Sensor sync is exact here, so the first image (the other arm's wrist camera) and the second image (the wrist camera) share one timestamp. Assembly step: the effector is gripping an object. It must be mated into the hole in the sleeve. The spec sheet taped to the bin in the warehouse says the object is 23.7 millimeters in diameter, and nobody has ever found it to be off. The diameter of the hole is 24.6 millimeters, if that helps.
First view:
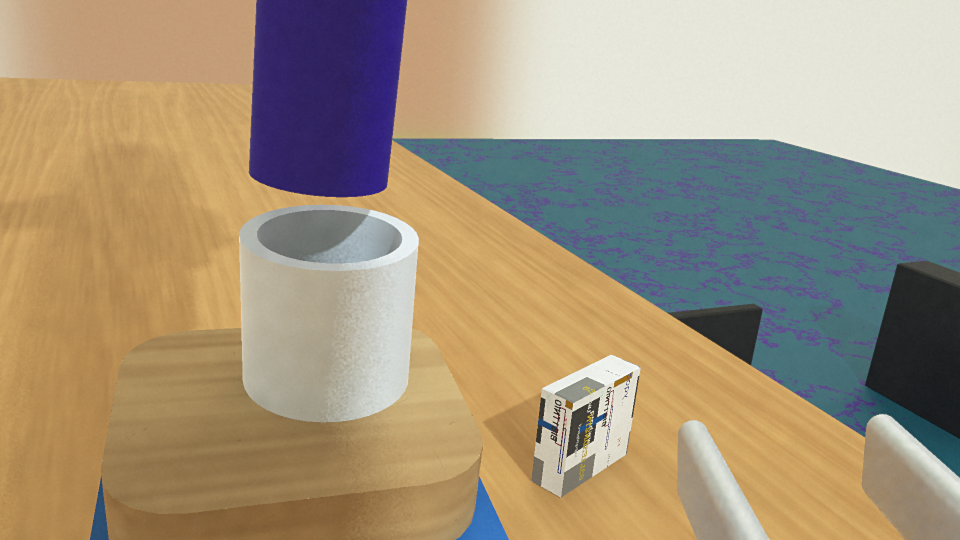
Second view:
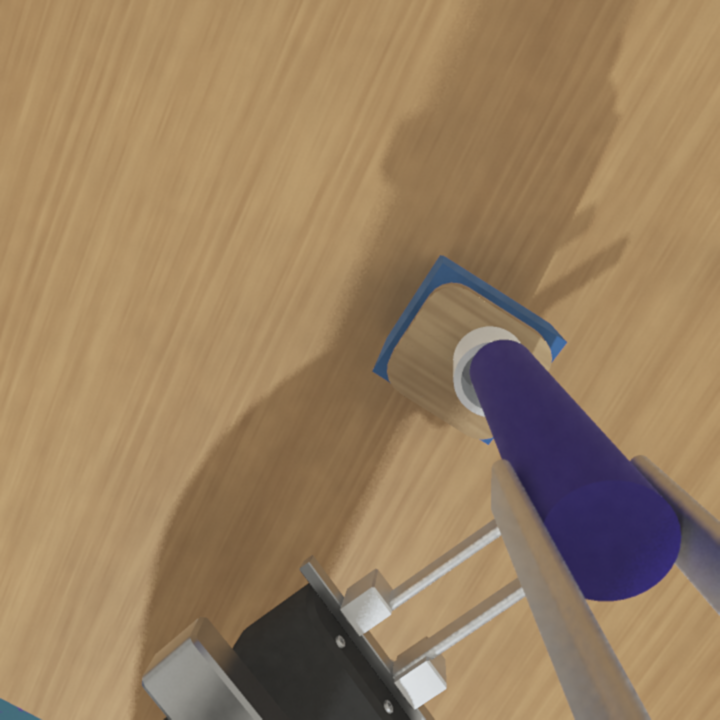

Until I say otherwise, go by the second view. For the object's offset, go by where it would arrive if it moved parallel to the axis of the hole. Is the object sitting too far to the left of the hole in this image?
No
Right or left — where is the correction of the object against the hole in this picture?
Left
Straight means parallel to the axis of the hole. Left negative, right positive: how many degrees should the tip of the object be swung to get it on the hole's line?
4°
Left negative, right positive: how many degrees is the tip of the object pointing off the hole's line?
-4°
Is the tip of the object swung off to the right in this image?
No.
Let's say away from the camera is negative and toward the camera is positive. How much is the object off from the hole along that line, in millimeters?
+5.1 mm
